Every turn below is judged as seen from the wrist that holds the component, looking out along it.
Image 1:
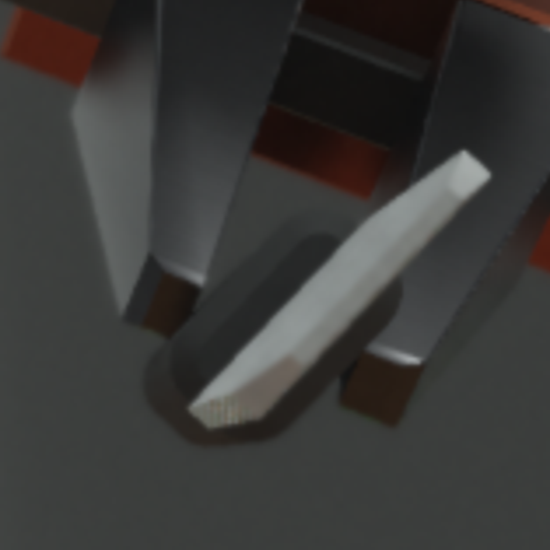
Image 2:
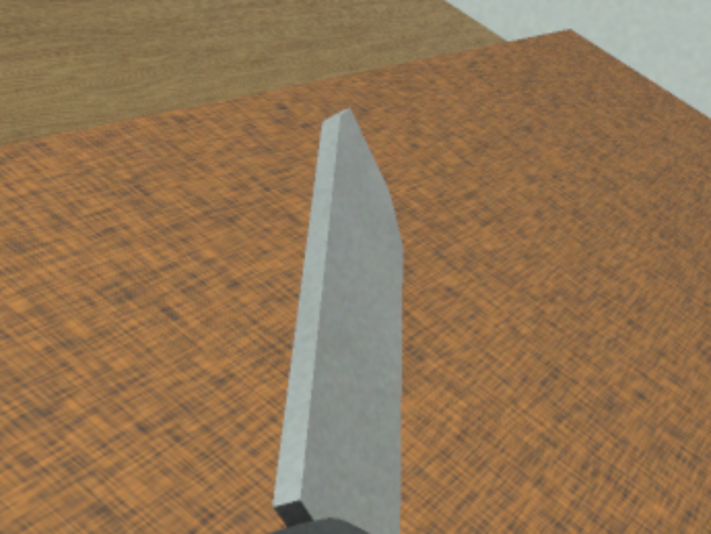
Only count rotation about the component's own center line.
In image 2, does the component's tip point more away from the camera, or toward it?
Away
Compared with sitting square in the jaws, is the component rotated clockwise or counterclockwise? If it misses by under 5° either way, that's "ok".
Counterclockwise
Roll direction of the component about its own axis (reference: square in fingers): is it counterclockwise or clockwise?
Counterclockwise
